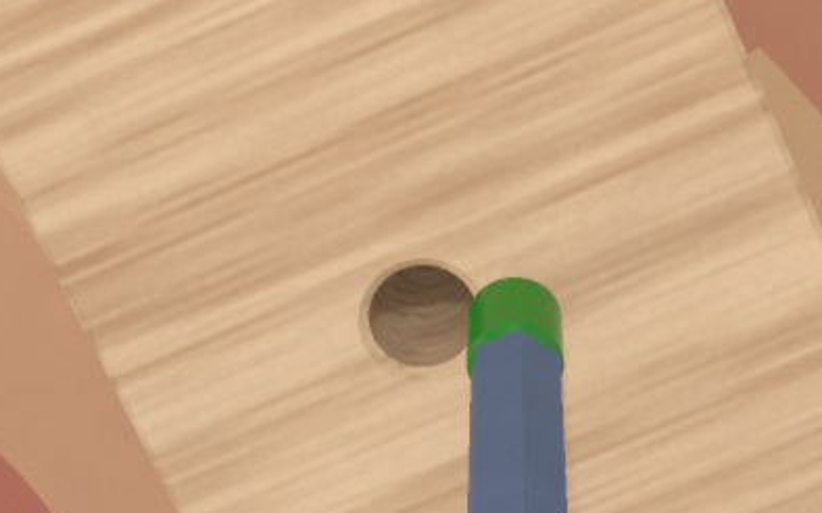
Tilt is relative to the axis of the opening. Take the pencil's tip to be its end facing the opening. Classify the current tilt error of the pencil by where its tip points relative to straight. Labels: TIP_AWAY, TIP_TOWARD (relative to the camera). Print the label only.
TIP_TOWARD
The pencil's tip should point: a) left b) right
a
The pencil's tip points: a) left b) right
b
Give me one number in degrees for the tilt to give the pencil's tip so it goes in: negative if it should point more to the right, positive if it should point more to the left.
+3°
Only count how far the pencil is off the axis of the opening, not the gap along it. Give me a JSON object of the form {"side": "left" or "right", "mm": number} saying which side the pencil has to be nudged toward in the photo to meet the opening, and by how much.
{"side": "left", "mm": 7.3}
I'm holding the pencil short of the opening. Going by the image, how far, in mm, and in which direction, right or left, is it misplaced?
7.3 mm, right
